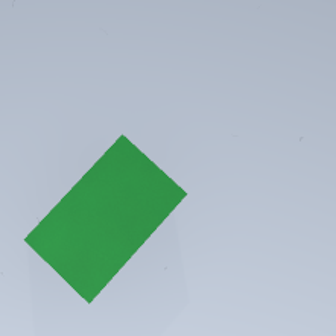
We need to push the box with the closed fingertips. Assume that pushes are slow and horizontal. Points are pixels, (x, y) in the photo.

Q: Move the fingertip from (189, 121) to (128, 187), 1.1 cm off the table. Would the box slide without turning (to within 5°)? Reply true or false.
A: true
